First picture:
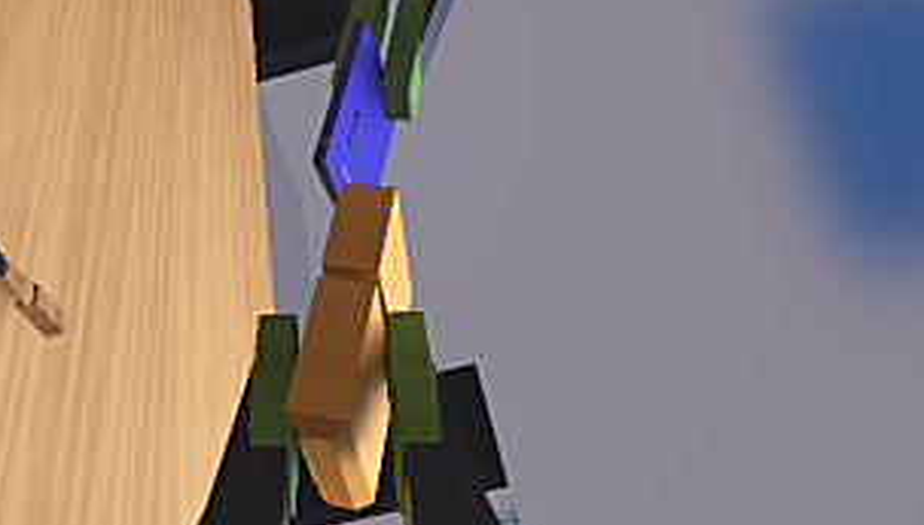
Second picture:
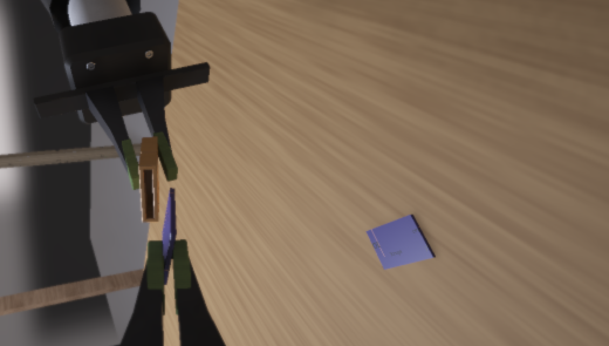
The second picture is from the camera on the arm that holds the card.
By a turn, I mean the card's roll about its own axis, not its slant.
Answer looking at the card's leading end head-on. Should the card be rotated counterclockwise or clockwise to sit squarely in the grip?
clockwise
